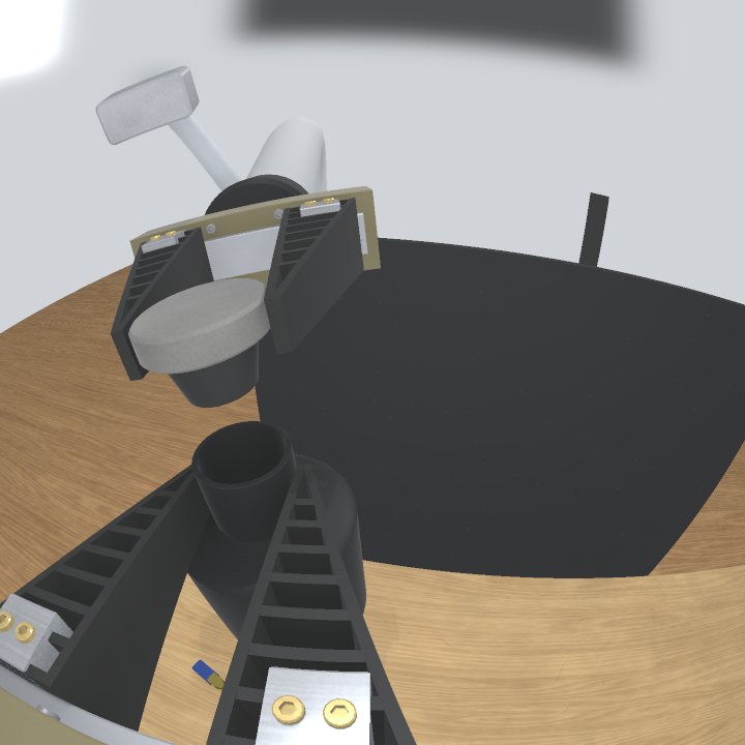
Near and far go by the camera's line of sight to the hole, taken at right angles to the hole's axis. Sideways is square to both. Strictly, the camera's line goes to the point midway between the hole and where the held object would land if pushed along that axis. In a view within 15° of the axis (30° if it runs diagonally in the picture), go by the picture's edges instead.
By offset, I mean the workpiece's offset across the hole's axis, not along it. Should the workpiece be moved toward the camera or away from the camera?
toward the camera
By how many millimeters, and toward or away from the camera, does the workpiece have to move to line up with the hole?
4.6 mm toward the camera.
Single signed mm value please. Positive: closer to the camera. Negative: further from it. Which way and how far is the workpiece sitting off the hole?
-4.6
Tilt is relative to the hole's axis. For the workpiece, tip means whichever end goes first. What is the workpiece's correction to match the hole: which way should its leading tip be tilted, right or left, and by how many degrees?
Left, 5 degrees
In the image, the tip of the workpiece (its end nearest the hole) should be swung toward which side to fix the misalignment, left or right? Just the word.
left
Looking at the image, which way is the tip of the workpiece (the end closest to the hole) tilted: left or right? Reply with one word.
right
